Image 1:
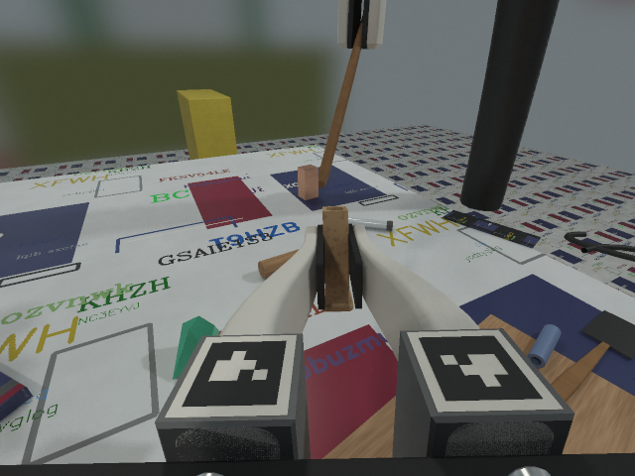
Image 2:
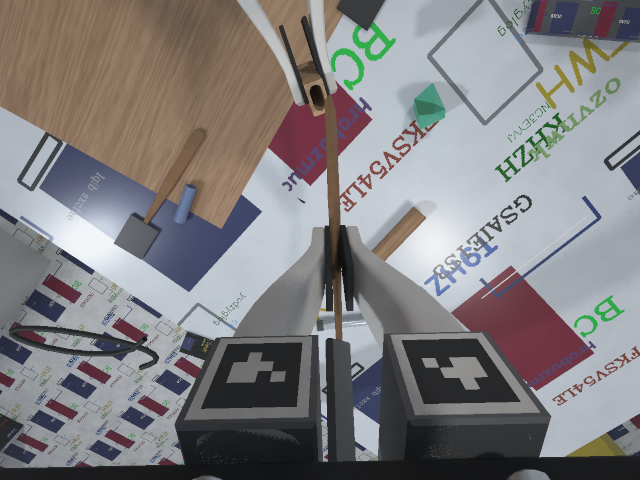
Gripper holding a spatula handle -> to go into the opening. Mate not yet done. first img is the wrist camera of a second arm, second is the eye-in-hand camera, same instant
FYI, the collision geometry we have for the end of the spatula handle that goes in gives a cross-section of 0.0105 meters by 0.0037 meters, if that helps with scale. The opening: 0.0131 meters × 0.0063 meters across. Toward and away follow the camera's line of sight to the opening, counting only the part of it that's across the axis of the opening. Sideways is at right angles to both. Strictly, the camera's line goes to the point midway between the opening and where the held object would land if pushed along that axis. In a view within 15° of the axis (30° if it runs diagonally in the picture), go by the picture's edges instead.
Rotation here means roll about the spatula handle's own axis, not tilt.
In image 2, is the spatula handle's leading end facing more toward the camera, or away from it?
Away
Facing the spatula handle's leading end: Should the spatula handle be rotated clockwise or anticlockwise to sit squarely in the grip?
Anticlockwise
